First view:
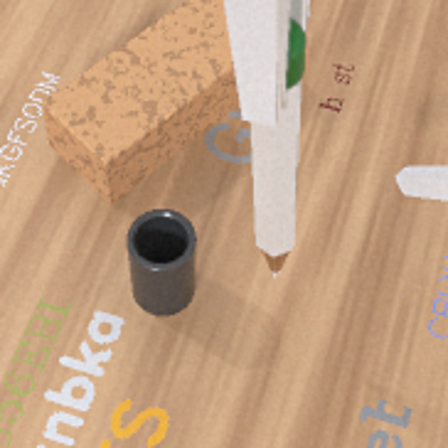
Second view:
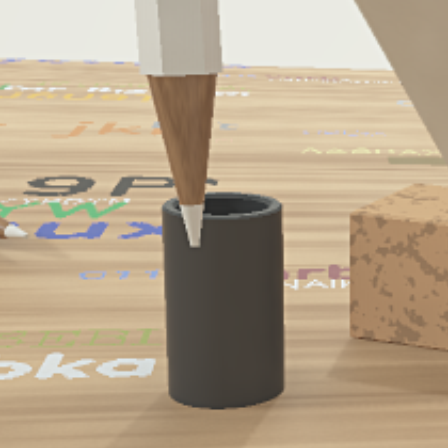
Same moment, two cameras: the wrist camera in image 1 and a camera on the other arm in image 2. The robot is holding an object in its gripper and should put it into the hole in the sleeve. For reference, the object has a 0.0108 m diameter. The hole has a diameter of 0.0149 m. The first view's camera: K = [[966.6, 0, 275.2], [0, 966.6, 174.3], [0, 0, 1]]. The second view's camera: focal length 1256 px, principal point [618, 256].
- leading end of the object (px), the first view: [275, 276]
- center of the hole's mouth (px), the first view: [161, 238]
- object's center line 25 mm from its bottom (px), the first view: [275, 236]
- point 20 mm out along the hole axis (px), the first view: [159, 203]
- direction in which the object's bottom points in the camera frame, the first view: [0.00, 0.49, 0.87]
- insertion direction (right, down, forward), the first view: [-0.08, 0.51, 0.86]
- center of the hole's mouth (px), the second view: [222, 203]
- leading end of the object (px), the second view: [195, 245]
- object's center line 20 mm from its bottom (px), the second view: [184, 104]
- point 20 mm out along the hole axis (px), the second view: [219, 84]
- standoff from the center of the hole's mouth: 2 mm
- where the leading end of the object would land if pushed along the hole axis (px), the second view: [195, 256]
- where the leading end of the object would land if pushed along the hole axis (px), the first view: [275, 278]

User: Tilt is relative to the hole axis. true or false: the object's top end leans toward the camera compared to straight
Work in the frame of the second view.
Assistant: false

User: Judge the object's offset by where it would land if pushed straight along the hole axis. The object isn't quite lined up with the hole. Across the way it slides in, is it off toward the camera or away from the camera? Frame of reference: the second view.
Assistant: toward

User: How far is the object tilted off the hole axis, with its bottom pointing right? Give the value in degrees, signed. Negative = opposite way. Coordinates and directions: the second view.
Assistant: 2

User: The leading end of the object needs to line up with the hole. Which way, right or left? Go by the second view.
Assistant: right

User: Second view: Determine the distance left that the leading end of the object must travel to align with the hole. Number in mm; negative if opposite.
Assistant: -4

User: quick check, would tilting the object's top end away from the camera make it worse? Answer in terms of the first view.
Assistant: no

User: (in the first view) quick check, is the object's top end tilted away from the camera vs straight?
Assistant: no
